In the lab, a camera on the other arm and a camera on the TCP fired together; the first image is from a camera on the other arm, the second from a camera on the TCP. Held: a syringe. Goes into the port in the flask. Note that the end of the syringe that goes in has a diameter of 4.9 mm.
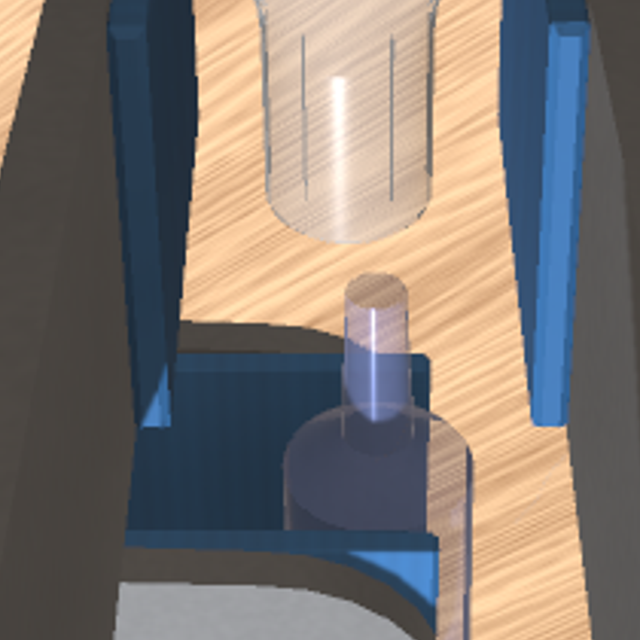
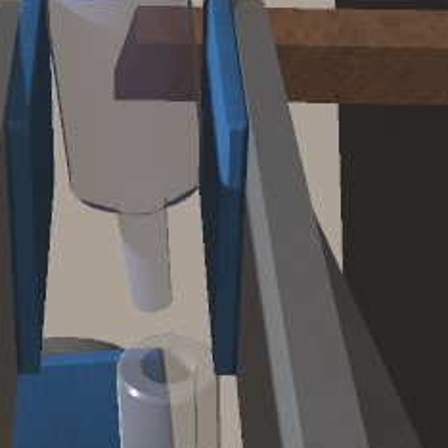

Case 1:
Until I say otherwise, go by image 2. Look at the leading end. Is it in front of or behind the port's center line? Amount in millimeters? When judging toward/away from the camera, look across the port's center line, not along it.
2 mm behind
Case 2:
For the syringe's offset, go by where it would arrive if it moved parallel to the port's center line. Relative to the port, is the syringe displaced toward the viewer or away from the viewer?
Away from the viewer
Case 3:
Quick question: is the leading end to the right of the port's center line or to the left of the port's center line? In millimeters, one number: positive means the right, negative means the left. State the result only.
-1
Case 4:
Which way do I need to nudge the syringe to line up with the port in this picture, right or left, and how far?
Right, 1 mm
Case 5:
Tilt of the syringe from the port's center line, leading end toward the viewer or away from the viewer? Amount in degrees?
0 degrees
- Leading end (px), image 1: x=376, y=290
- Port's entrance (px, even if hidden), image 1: x=348, y=193
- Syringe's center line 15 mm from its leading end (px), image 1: x=378, y=466
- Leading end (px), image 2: x=152, y=300
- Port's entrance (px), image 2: x=167, y=365
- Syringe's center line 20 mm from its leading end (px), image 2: x=132, y=128
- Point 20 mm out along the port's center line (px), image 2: x=162, y=200
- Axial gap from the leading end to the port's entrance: 7 mm
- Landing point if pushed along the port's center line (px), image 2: x=154, y=354
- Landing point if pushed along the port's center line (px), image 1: x=376, y=207
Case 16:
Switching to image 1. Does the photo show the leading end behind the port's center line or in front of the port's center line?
In front
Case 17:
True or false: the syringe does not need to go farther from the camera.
False
